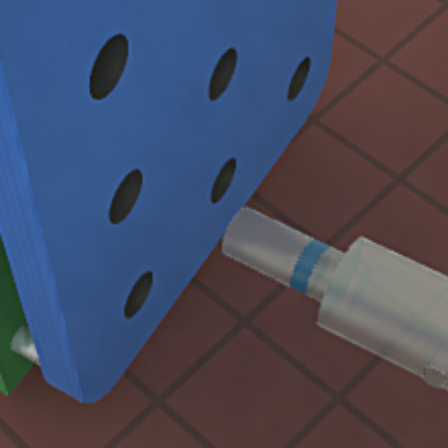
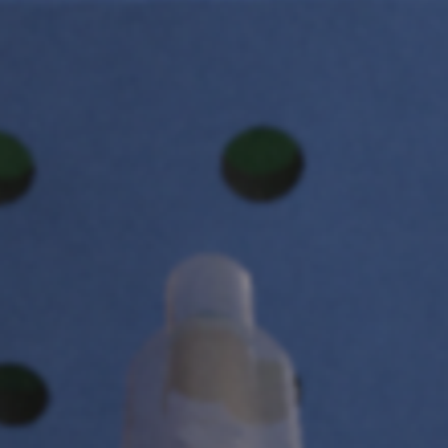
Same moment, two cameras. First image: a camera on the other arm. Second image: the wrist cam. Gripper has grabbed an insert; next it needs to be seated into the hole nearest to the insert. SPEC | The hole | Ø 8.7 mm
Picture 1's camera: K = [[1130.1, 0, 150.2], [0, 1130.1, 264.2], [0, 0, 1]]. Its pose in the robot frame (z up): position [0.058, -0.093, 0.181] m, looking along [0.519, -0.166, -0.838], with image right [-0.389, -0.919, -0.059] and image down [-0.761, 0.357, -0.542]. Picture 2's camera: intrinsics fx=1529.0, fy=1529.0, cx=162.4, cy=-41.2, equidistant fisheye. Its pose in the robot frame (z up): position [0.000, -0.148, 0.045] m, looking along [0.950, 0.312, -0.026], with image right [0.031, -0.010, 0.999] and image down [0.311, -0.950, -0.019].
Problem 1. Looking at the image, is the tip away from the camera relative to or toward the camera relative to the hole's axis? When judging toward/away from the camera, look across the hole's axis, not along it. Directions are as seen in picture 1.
away
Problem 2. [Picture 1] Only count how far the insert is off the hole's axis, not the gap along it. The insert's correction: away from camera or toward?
Toward the camera.
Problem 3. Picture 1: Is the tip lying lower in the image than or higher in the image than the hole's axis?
higher
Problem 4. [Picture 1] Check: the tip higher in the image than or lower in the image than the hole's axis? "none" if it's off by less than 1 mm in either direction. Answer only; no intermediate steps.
higher
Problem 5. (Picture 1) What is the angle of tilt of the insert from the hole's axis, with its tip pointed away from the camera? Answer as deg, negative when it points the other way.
0.0
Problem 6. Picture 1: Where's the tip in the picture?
[234, 230]
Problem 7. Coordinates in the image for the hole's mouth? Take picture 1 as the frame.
[126, 197]
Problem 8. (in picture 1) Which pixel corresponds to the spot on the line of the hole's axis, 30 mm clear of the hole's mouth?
[311, 287]
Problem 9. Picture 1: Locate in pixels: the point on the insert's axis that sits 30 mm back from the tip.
[423, 321]
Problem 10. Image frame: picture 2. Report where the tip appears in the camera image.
[208, 288]
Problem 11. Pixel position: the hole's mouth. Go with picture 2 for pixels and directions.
[262, 164]
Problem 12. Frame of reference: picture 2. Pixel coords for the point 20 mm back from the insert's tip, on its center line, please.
[210, 404]
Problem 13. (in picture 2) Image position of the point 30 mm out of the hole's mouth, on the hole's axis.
[276, 310]
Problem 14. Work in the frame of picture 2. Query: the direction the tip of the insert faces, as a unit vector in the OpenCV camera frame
[0.02, -0.28, 0.96]
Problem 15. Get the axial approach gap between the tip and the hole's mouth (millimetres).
14.4 mm
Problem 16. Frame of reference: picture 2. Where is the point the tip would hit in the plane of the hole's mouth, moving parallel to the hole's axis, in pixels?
[207, 221]
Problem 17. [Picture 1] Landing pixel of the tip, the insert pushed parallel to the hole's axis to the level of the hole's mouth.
[151, 190]
